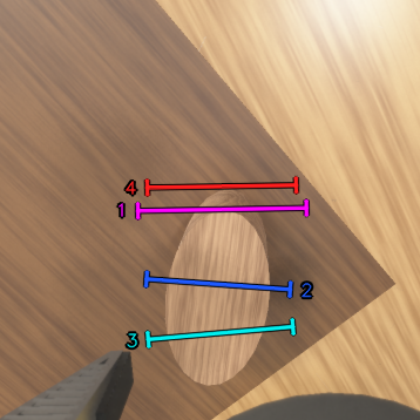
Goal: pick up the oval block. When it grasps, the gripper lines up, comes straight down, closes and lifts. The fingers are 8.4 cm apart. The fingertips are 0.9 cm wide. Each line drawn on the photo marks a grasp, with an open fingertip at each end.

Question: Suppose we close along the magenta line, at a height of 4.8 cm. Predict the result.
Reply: The fingers miss it, and close on air.
